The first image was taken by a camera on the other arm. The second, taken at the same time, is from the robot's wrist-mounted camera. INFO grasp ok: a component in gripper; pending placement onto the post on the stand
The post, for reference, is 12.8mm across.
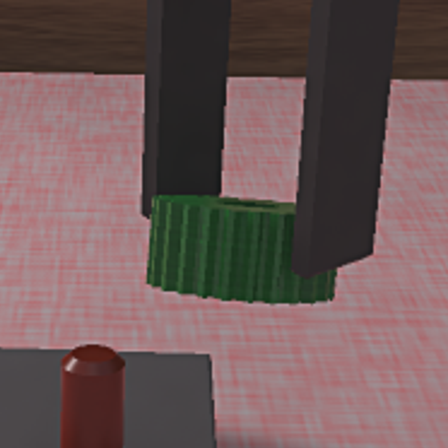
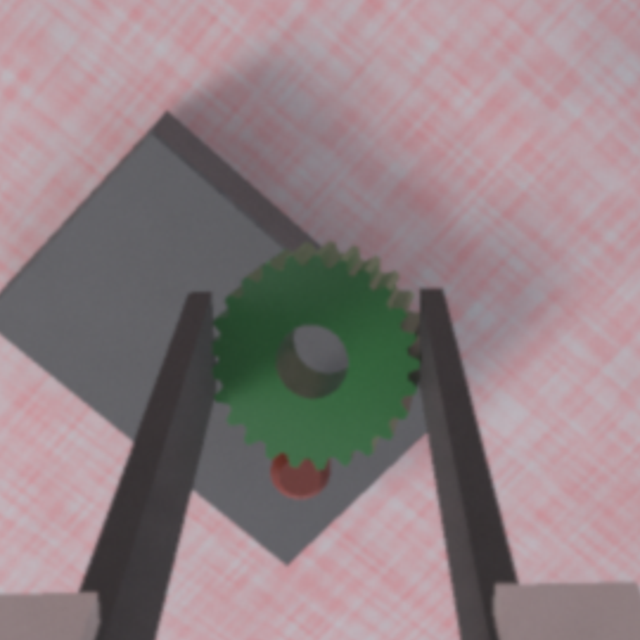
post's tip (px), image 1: (93,353)
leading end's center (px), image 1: (239,289)
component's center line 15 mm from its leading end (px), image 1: (246,216)
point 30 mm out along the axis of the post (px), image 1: (95,207)
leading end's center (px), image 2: (327,339)
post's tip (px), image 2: (300,477)
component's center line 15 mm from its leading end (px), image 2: (314,358)
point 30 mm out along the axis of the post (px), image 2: (293,571)
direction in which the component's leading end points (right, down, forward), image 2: [0.14, -0.01, 0.99]
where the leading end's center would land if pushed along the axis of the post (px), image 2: (327,325)
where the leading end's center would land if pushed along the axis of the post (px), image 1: (237,320)
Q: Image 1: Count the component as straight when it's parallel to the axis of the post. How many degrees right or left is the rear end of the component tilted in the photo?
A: 2.4° right.
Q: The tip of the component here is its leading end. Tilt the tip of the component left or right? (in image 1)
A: Right
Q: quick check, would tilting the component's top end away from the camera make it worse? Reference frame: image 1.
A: yes
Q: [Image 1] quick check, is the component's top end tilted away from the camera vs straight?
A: yes
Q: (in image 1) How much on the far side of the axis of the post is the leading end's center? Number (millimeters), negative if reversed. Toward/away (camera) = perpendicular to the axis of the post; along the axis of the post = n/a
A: 19.7
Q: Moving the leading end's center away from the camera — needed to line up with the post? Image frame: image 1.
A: no
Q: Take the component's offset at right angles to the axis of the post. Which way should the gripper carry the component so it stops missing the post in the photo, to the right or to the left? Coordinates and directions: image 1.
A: It should carry it to the left.
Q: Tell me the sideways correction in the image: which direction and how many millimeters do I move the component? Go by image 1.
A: Left, 29.0 mm
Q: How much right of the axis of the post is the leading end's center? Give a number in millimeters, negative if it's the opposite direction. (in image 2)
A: 4.1
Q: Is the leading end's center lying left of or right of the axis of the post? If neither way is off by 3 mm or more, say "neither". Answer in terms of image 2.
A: right
